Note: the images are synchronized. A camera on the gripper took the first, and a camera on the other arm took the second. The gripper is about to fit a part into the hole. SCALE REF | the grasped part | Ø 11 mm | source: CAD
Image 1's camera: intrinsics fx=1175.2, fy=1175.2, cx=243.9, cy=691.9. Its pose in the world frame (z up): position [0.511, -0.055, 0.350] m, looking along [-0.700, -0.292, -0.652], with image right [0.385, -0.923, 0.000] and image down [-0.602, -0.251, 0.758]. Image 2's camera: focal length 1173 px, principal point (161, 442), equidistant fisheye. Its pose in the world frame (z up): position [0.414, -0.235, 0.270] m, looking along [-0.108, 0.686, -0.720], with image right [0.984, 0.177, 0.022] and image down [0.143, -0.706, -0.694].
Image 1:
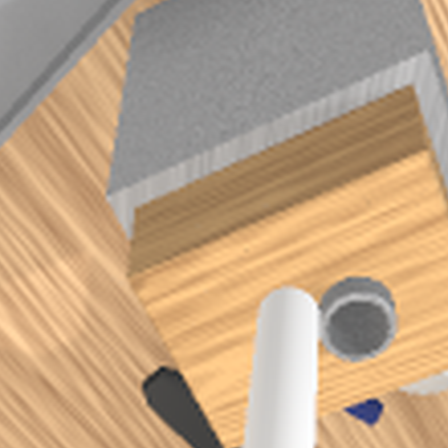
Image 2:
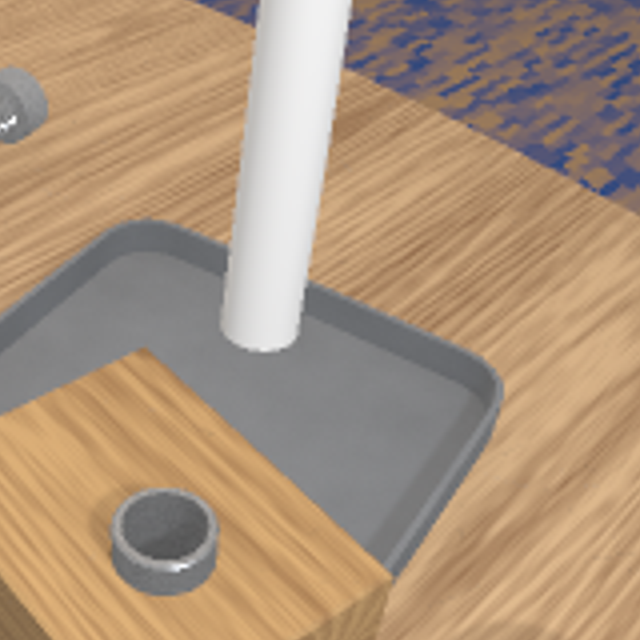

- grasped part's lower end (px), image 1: (288, 316)
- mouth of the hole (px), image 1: (358, 329)
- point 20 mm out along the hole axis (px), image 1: (365, 387)
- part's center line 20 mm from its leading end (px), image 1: (284, 375)
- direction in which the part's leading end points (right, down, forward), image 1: [0.06, -0.71, 0.70]
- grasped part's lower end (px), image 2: (259, 327)
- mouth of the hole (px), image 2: (165, 525)
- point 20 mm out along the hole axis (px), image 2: (168, 428)
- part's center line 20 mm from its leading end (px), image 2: (276, 206)
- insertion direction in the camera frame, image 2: [-0.02, 0.69, 0.72]
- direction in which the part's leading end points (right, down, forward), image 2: [-0.07, 0.74, 0.66]
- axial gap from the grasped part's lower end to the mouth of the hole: 22.2 mm
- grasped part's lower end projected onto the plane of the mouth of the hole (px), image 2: (247, 436)
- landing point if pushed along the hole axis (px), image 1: (285, 252)

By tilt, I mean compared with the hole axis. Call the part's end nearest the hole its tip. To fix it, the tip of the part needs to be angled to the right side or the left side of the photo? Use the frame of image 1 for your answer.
It needs to be angled to the left side.

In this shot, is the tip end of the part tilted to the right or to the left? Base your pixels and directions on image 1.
It's tilted to the right.

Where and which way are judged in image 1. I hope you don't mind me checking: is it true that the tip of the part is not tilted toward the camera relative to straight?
Yes

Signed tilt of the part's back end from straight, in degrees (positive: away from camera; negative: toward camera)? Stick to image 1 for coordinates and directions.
-4°

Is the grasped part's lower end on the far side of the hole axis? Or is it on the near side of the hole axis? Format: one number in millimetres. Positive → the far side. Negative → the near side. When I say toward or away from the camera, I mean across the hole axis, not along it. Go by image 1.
-18.3

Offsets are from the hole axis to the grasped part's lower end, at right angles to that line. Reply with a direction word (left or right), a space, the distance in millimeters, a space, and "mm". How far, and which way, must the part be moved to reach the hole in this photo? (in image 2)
left 11.4 mm

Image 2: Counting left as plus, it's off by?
-11.4 mm
